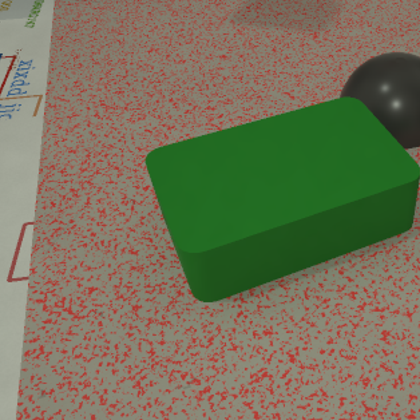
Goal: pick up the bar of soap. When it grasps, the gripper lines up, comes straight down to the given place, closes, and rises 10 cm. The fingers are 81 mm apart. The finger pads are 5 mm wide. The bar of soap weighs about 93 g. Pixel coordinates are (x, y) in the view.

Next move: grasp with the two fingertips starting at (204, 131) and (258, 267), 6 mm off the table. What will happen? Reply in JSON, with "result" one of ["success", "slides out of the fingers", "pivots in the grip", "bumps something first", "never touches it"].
{"result": "bumps something first"}
